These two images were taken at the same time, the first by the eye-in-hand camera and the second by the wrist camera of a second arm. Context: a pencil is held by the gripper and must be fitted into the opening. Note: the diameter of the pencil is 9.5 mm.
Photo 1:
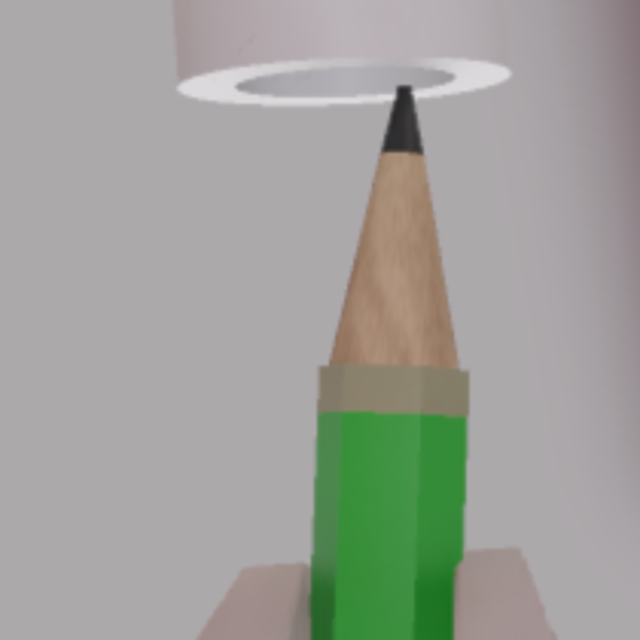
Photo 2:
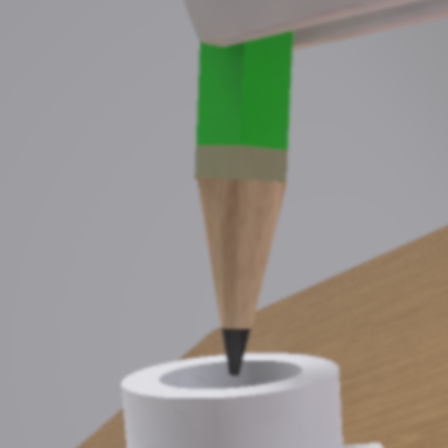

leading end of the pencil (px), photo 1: (404, 86)
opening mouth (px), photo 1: (346, 83)
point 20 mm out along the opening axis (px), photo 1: (369, 398)
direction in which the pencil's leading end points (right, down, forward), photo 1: [0.03, -1.00, 0.05]
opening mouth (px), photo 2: (231, 373)
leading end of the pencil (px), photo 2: (234, 375)
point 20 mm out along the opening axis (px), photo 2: (216, 163)
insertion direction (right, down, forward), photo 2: [0.05, 0.98, 0.17]
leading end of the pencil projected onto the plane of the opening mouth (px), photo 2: (234, 381)
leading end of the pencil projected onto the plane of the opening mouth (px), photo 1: (404, 77)
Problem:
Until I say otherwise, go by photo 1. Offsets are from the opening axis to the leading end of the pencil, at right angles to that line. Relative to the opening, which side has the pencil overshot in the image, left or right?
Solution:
Right
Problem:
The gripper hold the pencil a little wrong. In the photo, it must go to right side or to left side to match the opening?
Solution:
Left side
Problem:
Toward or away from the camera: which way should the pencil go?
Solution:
Away from the camera
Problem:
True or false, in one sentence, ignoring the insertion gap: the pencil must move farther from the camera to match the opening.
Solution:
True, it must move farther from the camera.
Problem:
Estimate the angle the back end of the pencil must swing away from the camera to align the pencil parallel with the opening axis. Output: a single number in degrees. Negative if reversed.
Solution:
5
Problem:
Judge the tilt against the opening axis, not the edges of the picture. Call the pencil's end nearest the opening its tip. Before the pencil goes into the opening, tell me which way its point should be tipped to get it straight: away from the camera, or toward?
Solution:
Toward
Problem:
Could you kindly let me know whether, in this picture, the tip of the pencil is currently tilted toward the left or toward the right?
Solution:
The tip is tilted toward the right.
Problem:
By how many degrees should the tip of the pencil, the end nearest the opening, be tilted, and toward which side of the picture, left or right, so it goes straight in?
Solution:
6° to the left
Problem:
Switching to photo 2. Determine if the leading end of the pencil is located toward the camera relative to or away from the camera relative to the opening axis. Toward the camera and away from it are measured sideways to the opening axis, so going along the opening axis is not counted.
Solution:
toward
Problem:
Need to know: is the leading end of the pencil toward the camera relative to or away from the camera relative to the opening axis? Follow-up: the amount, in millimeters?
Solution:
toward, 4 mm
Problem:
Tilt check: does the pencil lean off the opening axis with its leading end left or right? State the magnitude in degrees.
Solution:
left, 6 degrees
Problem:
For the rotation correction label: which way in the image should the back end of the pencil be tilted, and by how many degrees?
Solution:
Left, 6°
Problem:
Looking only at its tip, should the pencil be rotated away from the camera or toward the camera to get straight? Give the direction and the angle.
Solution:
Away from the camera, 5°
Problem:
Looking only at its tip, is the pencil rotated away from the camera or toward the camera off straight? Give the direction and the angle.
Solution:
Toward the camera, 5°
